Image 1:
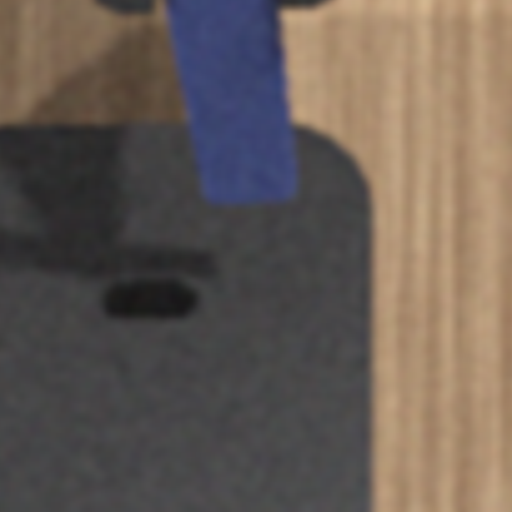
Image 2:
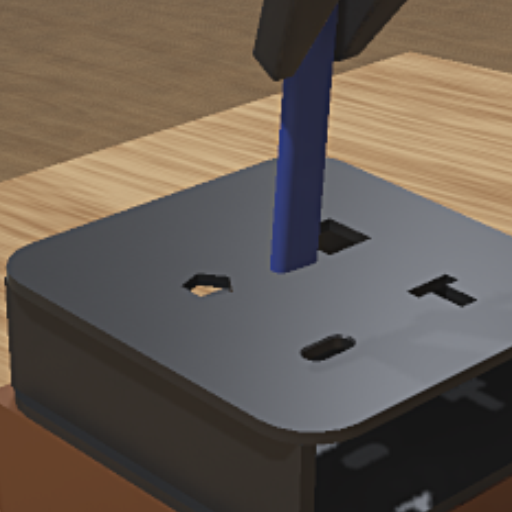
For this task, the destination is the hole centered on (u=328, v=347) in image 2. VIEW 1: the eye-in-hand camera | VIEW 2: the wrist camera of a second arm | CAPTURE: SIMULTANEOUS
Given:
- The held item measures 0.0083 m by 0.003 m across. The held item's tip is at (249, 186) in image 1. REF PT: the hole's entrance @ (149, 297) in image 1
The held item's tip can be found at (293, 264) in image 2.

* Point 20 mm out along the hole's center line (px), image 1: (134, 204)
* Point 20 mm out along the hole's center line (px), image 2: (332, 229)
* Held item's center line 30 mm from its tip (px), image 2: (309, 63)
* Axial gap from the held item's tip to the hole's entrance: 18.3 mm
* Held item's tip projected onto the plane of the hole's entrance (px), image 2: (290, 375)
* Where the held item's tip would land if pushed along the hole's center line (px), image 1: (250, 274)
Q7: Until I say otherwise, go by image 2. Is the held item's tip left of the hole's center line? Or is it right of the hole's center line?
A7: Left
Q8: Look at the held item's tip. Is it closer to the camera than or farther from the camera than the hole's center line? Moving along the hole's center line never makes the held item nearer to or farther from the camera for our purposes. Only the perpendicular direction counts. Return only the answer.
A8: Closer
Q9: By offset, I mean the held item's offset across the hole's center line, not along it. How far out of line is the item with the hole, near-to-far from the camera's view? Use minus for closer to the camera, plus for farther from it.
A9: -8.7 mm
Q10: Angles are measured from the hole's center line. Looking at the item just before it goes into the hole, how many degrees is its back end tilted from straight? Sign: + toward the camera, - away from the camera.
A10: -3°
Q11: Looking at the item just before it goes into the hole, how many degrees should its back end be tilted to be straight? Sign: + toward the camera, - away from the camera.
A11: +3°
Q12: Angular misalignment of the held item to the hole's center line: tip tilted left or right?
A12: Left
